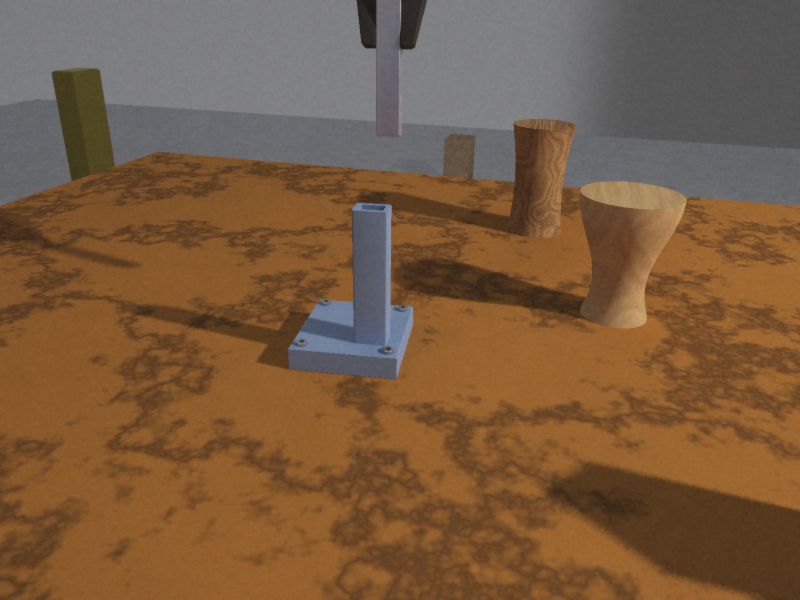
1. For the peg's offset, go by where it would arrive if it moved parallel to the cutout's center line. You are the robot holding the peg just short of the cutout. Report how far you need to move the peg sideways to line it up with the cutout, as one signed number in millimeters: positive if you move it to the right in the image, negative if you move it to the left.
-8.4 mm
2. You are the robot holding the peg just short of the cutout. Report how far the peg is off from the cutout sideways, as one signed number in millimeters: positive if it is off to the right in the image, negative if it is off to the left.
+8.4 mm
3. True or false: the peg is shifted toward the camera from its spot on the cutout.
False
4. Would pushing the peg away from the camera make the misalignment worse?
Yes
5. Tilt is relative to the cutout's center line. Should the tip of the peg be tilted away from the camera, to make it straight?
Yes
